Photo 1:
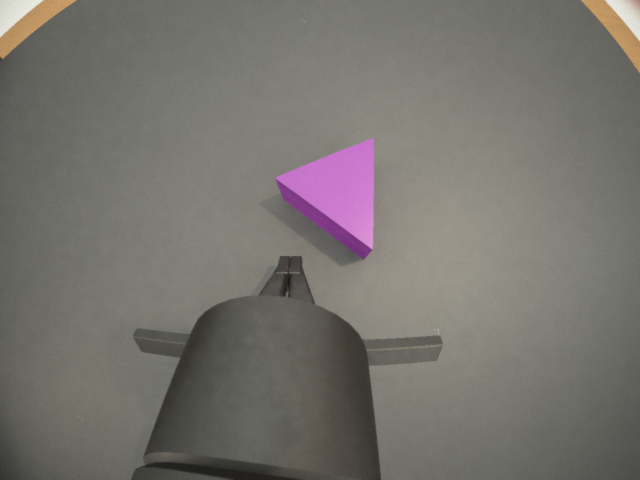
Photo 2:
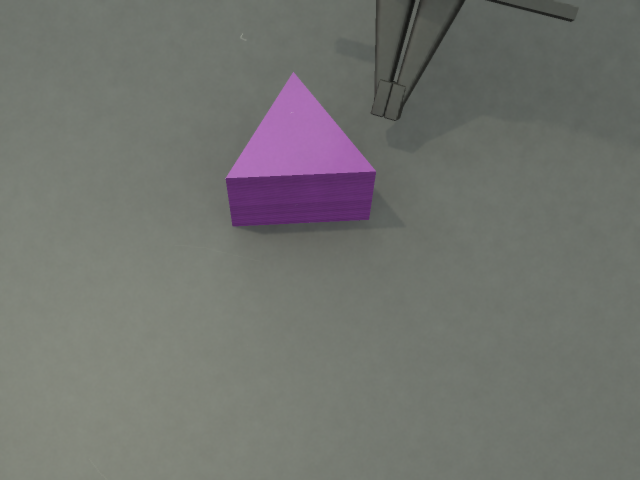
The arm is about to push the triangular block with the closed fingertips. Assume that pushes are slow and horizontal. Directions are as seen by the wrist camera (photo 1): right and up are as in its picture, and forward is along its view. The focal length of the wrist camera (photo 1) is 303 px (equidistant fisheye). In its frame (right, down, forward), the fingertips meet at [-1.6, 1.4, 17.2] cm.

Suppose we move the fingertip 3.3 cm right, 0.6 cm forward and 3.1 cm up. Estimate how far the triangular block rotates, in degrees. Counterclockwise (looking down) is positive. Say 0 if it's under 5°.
30

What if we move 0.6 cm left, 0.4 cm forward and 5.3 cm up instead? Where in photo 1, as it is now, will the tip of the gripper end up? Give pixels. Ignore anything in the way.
[283, 174]

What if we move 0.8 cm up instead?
[291, 250]

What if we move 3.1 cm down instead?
[292, 317]

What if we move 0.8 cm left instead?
[277, 265]
